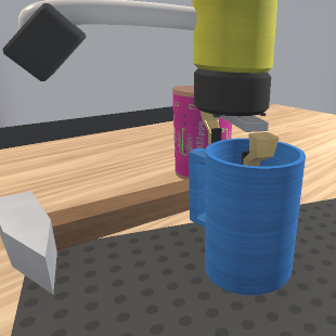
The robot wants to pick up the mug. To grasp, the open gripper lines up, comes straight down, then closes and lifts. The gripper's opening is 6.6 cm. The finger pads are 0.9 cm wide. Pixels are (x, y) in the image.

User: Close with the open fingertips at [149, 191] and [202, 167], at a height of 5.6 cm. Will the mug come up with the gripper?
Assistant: No.
